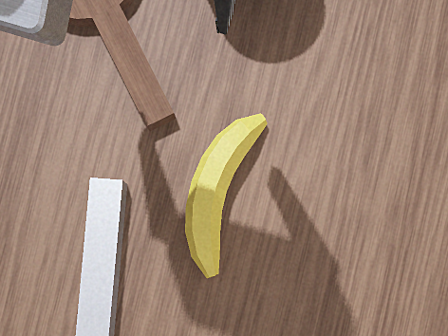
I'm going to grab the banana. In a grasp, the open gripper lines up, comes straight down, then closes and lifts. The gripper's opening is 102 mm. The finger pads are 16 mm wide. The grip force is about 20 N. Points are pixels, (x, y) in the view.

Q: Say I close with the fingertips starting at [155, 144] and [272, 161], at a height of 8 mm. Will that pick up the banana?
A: Yes
